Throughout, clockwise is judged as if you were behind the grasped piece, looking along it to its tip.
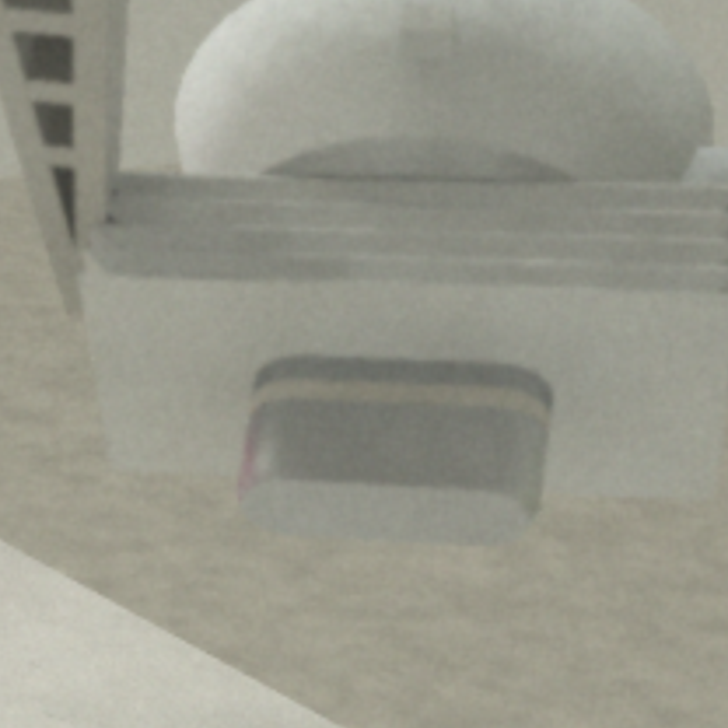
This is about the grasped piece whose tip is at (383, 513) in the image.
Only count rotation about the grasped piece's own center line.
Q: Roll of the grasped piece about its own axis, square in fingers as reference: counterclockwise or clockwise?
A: Clockwise

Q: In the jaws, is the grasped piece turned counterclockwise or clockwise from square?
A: Clockwise
